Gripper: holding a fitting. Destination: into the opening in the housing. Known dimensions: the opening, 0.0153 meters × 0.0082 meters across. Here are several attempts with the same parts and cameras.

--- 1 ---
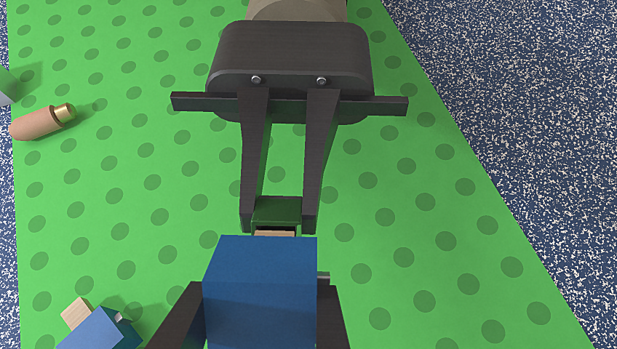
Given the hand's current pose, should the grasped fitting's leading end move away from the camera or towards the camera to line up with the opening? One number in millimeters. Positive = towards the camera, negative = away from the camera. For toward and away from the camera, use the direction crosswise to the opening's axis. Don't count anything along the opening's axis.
0.0

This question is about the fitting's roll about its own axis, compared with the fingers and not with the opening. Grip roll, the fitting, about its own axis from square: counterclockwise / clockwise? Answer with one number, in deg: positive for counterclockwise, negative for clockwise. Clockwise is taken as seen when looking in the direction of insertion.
0

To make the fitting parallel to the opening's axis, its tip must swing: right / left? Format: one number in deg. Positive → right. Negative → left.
0
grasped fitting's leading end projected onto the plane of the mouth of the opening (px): (275, 235)

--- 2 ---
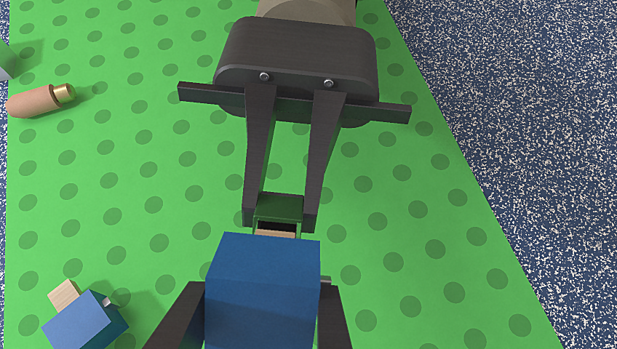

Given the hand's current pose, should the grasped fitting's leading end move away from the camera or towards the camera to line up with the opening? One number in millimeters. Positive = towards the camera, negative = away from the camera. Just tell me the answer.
-0.1

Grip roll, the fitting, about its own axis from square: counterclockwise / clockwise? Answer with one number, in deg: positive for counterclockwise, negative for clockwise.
-5

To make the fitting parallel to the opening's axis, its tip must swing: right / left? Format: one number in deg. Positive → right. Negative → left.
0
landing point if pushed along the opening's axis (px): (276, 231)

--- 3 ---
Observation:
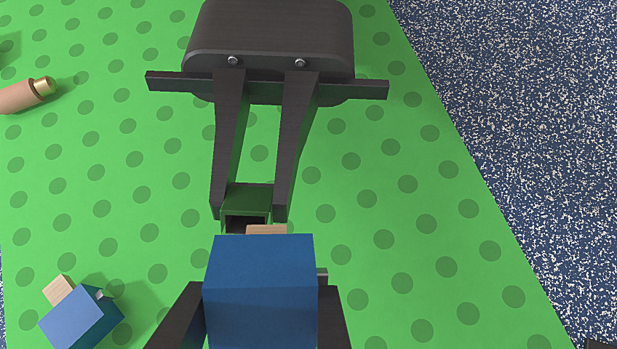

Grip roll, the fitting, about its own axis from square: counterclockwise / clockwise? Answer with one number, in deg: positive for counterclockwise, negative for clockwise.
0

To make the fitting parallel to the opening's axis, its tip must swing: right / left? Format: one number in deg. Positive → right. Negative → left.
4
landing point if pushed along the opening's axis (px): (268, 227)

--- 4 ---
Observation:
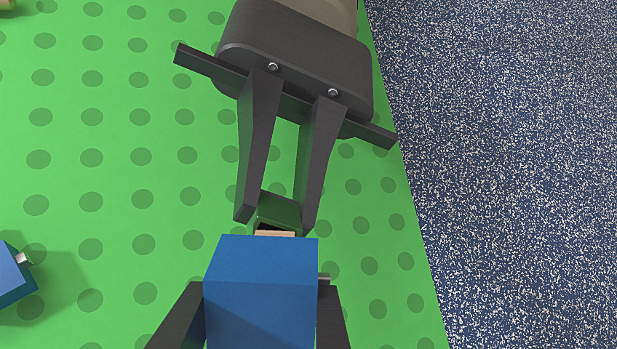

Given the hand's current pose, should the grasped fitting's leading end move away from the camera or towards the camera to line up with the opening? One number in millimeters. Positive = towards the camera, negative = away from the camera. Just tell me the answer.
-0.1

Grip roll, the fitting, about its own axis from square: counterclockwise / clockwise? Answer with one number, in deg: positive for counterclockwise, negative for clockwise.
-1

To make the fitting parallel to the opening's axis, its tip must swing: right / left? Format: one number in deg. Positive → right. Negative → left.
-8
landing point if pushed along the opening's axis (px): (274, 236)

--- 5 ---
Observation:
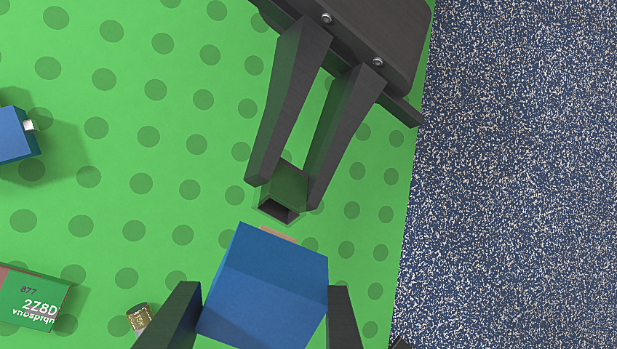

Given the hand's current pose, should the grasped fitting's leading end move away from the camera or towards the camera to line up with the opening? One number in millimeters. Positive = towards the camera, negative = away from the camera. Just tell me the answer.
0.0

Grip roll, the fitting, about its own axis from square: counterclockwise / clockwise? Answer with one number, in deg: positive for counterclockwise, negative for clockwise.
-24

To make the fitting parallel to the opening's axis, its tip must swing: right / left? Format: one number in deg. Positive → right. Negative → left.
-2
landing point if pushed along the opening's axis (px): (278, 211)
